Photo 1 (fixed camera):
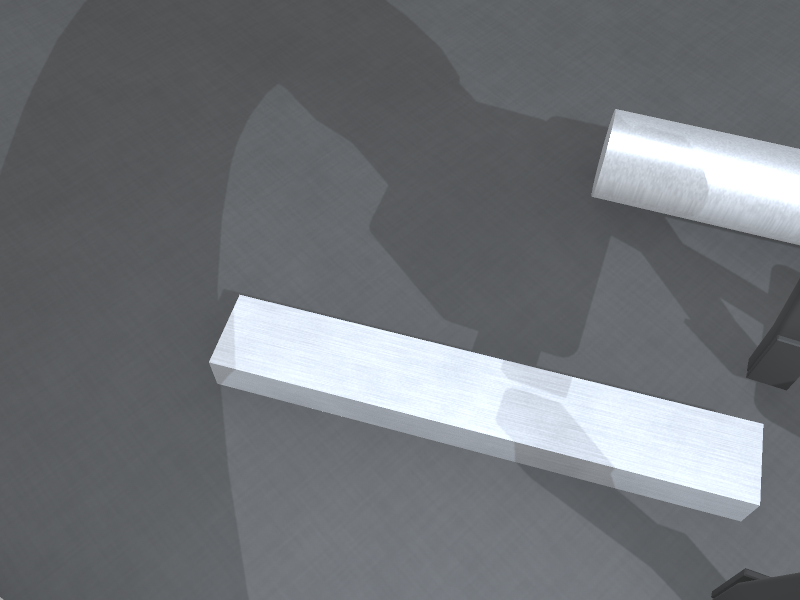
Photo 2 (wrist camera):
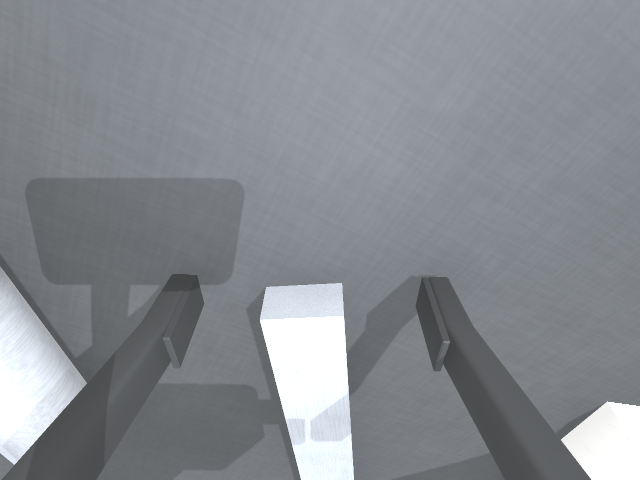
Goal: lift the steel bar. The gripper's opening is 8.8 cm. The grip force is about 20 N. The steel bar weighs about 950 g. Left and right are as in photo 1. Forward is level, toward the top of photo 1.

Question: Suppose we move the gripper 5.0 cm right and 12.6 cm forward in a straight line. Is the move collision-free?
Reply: No.
